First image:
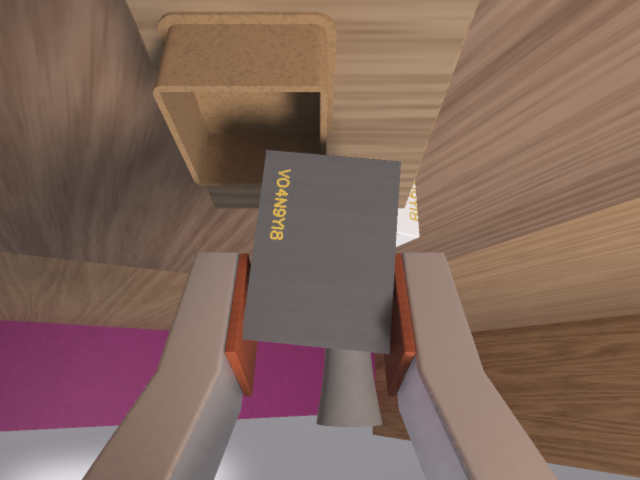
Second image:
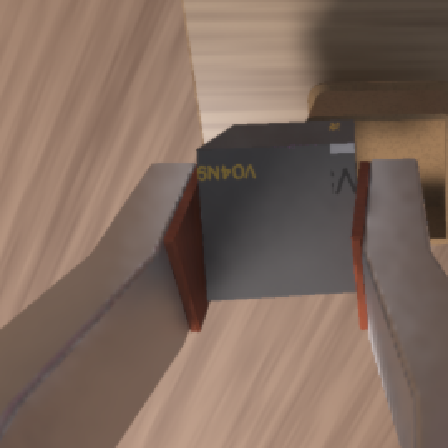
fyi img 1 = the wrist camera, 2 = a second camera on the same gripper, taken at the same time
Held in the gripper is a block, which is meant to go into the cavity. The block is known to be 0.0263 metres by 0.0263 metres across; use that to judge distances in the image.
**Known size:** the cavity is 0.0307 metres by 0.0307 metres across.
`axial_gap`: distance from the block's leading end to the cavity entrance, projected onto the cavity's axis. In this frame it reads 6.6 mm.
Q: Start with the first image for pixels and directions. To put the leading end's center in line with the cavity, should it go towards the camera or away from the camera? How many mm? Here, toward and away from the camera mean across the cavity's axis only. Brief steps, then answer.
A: The first image: leading end at (332, 179), cavity at (251, 144)
The second image: leading end at (297, 180), cavity at (381, 182)
Let g be the gap along the axis, d the offset away from the first image's camera, and s the offset to the right in the first image
s ≈ 18.4 mm
In the first image it looks 5.3 mm out along the axis: 0.78 g + 0.62 d - 0.08 s = 5.3
In the second image it looks 1.5 mm out along the axis: 0.44 g - 0.9 d + 0.05 s = 1.5
Solving: g = 6.6 mm, d = 2.6 mm
So: towards, 2.6 mm
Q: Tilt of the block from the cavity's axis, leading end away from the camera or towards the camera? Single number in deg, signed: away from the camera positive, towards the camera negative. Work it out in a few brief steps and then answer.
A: If it were straight, the block would be seen about 55° from end-on
It's seen about 70° from end-on
Its back end leans 70 - 55 = 15° away from the camera, so its leading end points towards the camera
So: -15
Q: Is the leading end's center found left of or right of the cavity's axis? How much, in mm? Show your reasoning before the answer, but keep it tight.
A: Leading end at (332, 179), cavity at (251, 144)
Gap along the axis ≈ 6.6 mm
Pushed straight in, it lands at (331, 155)
Its miss has a component of 80.6 px right
Scale that way ≈ 4.39 px/mm
Offset = 80.6 / 4.39 = 18.4 mm
So: right, 18.4 mm
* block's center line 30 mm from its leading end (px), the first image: (319, 313)
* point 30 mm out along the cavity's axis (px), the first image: (240, 268)
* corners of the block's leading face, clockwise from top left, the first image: (266, 149), (401, 161), (382, 201), (280, 192)
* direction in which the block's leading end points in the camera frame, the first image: [0.10, -0.97, 0.21]
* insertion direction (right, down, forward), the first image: [0.00, -0.90, 0.44]
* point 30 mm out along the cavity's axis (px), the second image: (373, 251)
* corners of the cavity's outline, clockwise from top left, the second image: (310, 122), (447, 119), (447, 239), (320, 241)
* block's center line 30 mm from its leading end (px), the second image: (284, 213)
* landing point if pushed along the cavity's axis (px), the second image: (302, 168)
